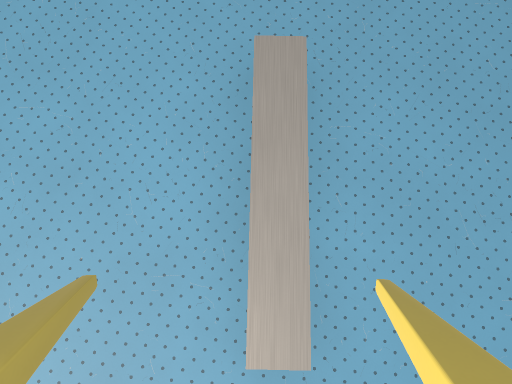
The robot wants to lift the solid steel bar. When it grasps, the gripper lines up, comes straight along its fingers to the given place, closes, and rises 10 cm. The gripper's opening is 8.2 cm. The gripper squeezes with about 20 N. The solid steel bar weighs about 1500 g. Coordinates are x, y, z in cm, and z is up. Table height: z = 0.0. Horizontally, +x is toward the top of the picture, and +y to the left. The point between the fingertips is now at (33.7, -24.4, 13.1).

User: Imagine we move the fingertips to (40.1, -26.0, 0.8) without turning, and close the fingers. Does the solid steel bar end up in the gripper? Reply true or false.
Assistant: true
